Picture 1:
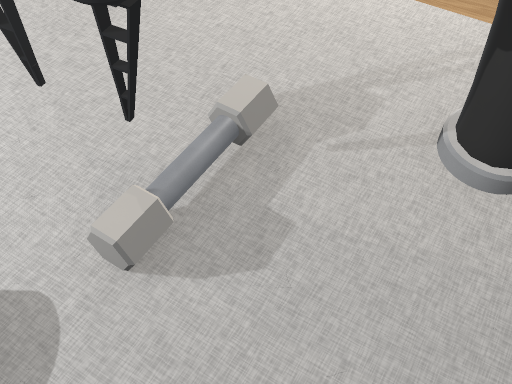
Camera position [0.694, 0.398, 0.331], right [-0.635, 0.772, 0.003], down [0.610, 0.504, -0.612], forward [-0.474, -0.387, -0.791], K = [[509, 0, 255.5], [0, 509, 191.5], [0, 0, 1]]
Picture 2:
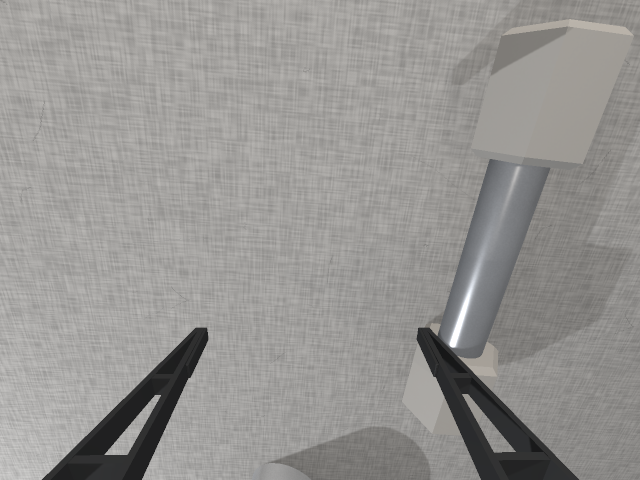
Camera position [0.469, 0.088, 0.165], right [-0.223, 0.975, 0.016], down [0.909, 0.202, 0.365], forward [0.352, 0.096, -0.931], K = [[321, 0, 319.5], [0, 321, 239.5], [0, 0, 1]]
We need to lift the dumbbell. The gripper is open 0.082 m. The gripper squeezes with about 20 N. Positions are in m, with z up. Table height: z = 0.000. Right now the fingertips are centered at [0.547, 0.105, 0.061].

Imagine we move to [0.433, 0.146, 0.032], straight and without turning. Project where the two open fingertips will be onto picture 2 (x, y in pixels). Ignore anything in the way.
[379, 45] and [604, 49]

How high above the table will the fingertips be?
0.032 m

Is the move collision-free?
No.

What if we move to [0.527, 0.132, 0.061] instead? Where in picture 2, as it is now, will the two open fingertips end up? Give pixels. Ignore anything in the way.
[285, 302] and [501, 302]

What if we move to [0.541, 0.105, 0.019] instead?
[233, 270] and [396, 270]

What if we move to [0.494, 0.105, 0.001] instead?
[255, 171] and [417, 173]

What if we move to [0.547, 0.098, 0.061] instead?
[187, 329] and [398, 329]

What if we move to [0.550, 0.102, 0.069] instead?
[191, 351] and [414, 350]

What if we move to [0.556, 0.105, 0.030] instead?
[225, 306] and [393, 307]

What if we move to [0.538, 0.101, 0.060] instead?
[200, 309] and [414, 309]
